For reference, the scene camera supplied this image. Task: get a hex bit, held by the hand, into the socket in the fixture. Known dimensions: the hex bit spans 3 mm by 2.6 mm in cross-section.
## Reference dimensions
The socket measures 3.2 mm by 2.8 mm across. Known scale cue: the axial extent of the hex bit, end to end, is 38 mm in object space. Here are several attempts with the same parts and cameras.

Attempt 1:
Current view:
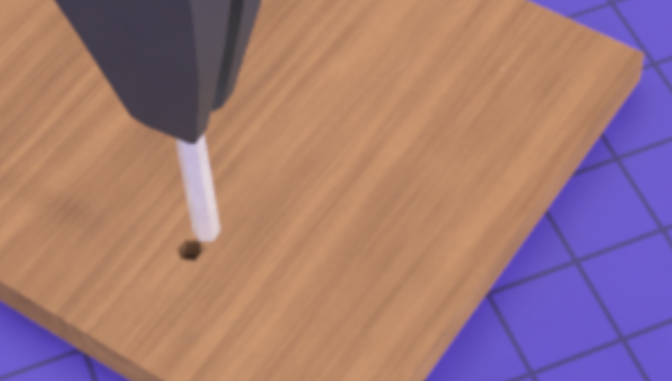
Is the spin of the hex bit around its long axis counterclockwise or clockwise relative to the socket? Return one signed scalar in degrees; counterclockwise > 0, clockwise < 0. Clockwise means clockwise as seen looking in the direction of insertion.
6
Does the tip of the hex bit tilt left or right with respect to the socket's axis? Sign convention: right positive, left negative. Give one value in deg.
1
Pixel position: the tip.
(206, 232)
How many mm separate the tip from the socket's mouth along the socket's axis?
9 mm

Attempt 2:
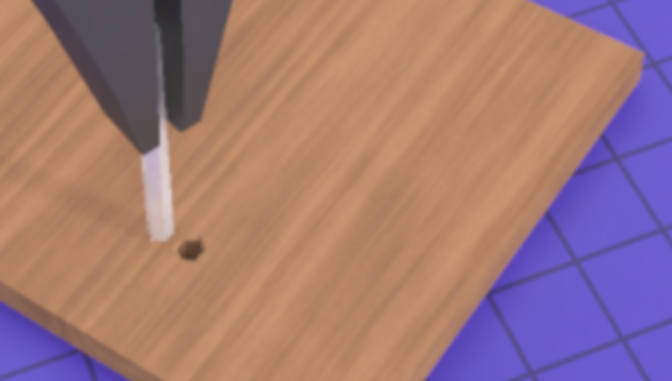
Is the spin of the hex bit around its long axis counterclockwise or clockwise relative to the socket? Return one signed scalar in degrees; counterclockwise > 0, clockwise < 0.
0
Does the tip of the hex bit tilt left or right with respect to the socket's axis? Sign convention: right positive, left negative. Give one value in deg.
-3
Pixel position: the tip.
(160, 232)
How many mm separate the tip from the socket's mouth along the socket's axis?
1 mm

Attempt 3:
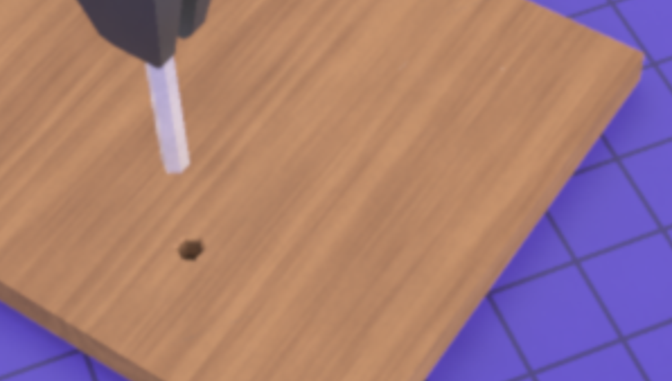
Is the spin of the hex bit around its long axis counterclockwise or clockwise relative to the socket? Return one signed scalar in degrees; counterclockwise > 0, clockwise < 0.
0
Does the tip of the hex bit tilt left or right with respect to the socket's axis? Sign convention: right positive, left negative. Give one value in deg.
0
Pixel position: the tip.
(176, 163)
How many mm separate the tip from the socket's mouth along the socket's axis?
16 mm

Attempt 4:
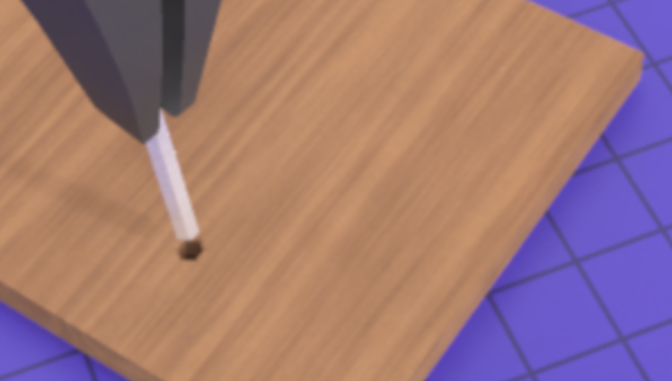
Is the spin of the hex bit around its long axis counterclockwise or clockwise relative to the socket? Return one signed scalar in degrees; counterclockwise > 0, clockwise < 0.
-10
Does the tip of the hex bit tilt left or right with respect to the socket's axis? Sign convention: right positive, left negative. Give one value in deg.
5
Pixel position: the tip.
(187, 231)
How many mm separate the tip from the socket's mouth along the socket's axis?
3 mm

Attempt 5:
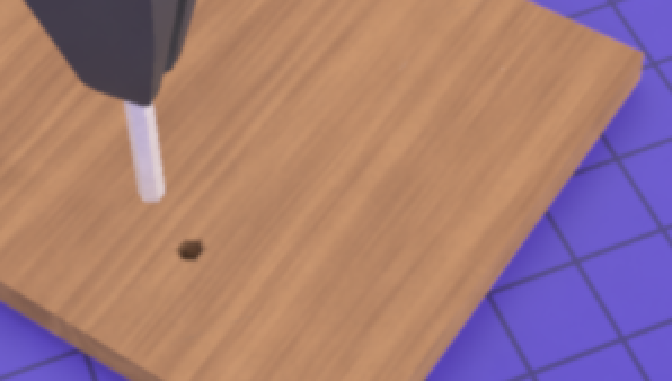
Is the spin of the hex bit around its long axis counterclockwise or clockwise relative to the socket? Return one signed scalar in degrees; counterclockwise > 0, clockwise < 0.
6
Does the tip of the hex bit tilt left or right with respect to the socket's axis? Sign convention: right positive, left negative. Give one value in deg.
-1
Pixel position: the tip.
(151, 193)
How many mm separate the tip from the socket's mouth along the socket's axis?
10 mm

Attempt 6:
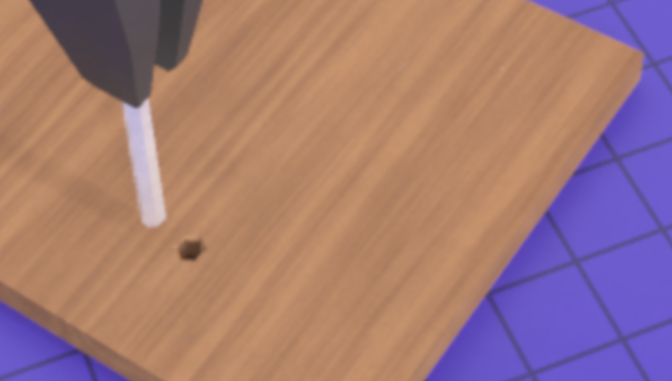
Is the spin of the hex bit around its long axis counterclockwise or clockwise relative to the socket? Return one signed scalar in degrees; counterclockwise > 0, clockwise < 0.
0
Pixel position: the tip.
(153, 219)
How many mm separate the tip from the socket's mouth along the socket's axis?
2 mm

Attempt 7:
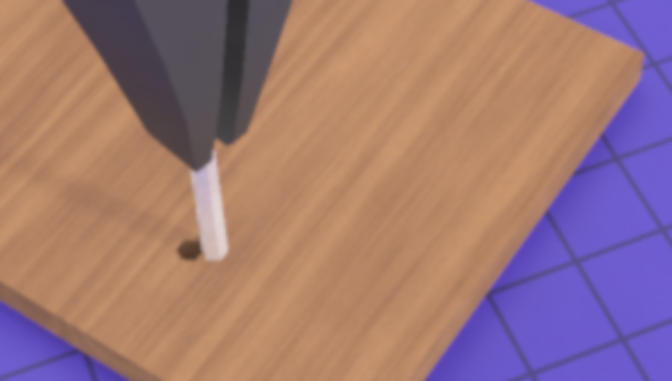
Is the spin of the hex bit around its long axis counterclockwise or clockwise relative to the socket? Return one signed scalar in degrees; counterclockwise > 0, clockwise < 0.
-2
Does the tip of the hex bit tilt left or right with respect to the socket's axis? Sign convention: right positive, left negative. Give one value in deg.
0
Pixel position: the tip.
(215, 251)
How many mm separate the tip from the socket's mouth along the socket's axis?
1 mm

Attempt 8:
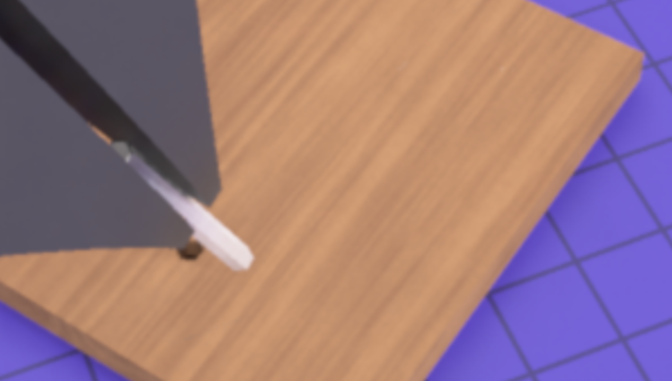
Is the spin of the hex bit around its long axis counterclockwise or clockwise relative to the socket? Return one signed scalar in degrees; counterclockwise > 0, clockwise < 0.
1
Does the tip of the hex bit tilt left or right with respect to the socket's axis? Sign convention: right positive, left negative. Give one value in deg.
16
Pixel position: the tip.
(241, 259)
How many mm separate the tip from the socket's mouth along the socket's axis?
3 mm
